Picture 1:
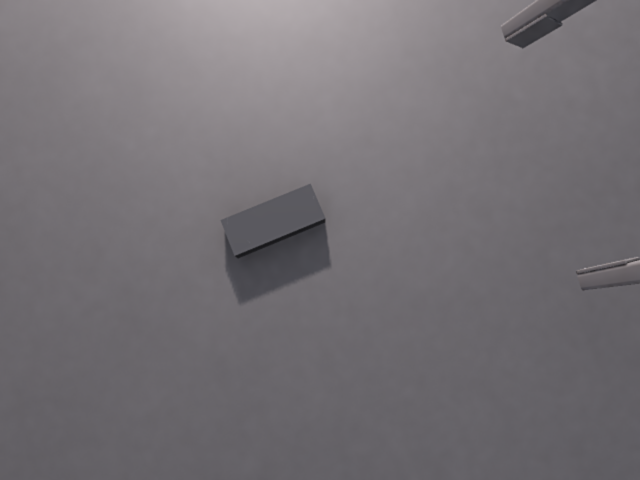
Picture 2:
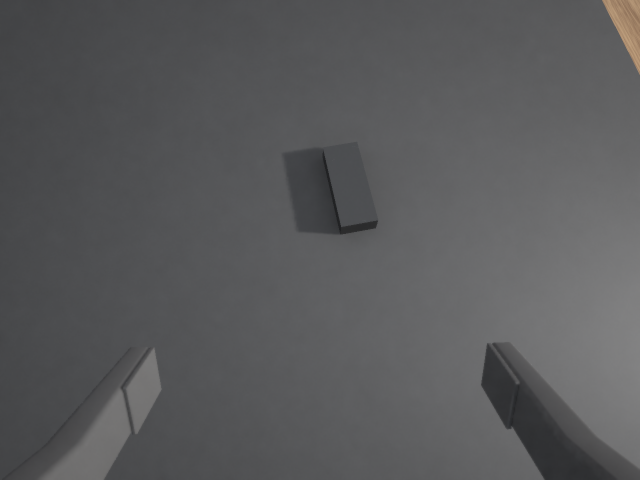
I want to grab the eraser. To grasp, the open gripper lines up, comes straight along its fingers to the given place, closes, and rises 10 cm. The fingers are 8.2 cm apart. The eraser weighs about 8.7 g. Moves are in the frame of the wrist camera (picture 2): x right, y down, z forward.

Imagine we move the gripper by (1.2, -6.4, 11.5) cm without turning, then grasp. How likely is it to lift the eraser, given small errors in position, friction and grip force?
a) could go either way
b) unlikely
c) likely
a

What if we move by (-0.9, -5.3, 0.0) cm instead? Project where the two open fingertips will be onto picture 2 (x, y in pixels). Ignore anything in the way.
(122, 159) and (447, 155)

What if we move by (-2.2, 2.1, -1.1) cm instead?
(42, 479) and (407, 474)

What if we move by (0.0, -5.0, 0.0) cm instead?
(158, 169) and (483, 165)

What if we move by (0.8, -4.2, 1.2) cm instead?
(203, 204) and (494, 201)

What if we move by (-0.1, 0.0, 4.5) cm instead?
(205, 328) and (429, 325)

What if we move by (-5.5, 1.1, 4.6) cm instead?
(60, 357) and (282, 354)

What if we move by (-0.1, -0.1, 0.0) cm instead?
(153, 365) and (478, 361)
